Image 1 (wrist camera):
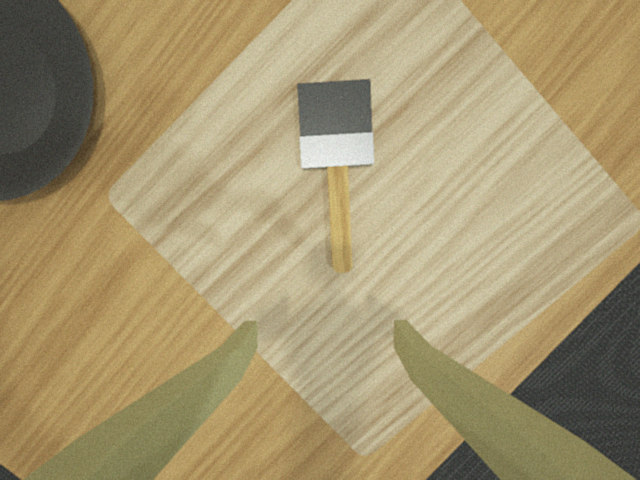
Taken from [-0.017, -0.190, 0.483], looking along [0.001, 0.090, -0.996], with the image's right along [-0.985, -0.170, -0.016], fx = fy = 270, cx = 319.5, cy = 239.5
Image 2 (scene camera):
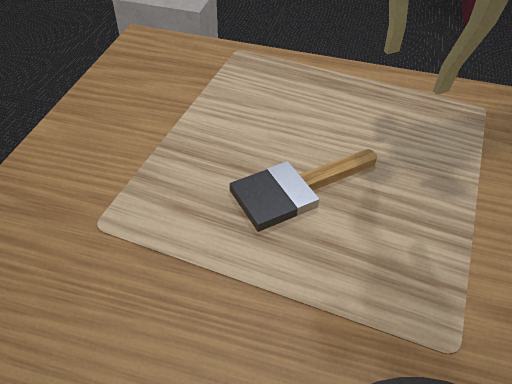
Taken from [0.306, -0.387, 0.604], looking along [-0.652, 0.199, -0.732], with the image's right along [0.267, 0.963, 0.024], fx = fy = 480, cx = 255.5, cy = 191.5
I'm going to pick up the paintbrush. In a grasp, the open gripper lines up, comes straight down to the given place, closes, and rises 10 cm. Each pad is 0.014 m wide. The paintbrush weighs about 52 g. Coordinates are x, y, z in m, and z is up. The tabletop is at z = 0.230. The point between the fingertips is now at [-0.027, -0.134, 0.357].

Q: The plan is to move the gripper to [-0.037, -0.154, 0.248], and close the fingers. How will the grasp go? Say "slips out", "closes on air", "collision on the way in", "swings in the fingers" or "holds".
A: closes on air
